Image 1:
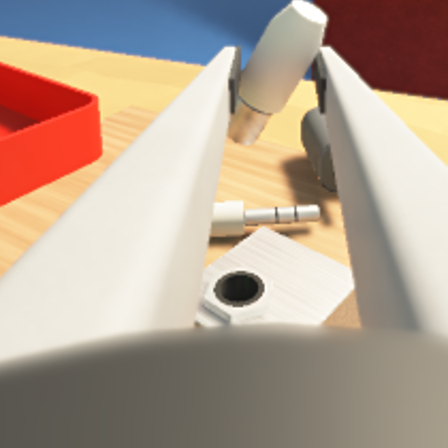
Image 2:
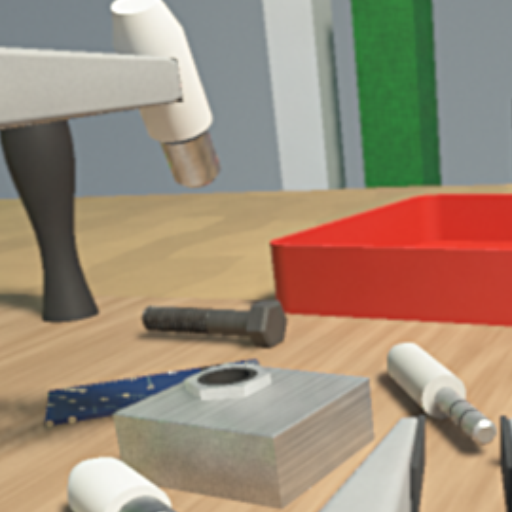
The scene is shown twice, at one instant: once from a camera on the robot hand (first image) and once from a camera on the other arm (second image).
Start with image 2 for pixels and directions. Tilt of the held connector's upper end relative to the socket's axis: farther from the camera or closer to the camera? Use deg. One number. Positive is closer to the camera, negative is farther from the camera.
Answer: 27
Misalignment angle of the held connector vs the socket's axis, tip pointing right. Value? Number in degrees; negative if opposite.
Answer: 11
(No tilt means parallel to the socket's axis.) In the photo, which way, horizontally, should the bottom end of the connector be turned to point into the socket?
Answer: Left
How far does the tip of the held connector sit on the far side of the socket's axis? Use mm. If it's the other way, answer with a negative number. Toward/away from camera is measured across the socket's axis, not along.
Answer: 0.0
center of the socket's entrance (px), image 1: [239, 288]
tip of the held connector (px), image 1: [236, 134]
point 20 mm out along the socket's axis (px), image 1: [238, 227]
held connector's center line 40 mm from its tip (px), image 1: [308, 13]
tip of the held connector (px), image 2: [199, 178]
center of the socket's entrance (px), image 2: [227, 376]
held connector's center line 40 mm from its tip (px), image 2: [136, 6]
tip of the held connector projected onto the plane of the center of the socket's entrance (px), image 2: [227, 376]
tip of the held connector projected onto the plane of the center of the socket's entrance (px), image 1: [239, 288]
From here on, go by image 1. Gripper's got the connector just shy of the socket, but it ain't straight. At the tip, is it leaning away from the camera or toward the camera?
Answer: Away
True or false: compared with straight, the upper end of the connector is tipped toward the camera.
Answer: True
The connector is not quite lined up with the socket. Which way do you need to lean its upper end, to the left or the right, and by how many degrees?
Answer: To the left, 26°
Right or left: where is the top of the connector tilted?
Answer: right
